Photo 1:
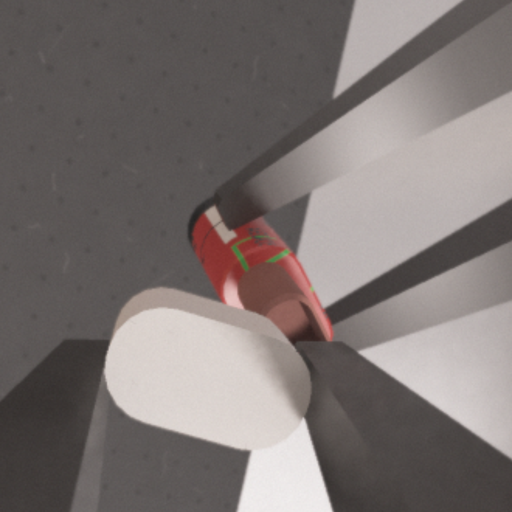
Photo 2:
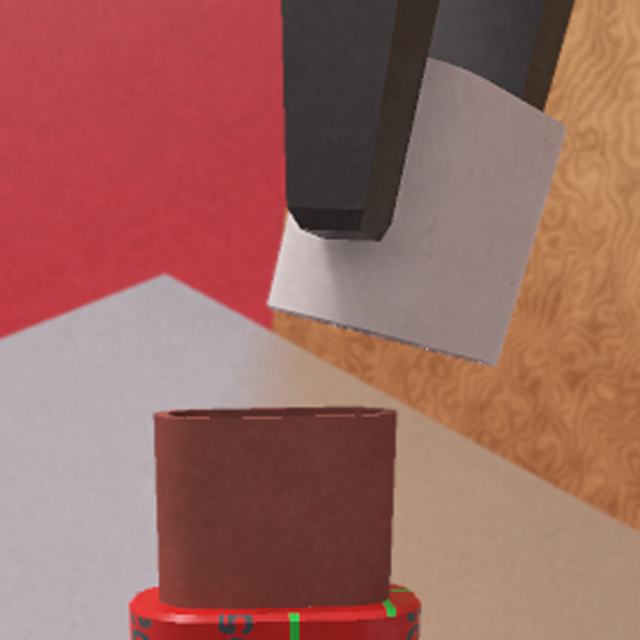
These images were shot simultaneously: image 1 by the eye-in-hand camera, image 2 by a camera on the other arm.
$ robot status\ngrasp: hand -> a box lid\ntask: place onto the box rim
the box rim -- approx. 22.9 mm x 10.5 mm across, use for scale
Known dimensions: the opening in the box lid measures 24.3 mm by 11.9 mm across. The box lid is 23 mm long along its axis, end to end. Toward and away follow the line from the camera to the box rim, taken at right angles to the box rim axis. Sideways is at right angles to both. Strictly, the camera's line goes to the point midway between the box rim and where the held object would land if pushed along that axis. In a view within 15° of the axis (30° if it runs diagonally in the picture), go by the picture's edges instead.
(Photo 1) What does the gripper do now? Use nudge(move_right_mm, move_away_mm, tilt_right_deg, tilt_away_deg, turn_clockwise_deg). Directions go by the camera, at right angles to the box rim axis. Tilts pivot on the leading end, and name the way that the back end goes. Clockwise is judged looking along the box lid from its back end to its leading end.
nudge(15.0, 12.6, 0, 14, 44)
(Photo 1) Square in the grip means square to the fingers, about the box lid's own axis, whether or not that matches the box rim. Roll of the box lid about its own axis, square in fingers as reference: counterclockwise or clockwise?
clockwise
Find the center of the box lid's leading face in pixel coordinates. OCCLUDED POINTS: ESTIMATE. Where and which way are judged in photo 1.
(200, 348)
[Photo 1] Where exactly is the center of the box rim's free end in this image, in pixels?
(302, 350)
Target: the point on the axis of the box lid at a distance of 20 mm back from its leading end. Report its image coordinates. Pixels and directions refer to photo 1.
(207, 375)
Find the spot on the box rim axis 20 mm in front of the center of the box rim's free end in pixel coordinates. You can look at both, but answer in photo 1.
(337, 401)
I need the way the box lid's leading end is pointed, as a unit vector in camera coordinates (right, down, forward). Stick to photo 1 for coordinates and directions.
[-0.03, -0.23, 0.97]
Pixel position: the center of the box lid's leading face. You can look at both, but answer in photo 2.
(385, 338)
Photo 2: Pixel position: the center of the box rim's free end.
(275, 412)
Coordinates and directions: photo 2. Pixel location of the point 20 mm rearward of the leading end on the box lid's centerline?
(441, 126)
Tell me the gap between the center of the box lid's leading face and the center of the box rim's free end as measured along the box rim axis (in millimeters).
5.9 mm
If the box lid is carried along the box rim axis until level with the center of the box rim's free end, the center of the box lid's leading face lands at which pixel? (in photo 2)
(383, 398)
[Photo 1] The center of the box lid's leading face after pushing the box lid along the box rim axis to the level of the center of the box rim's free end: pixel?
(195, 335)
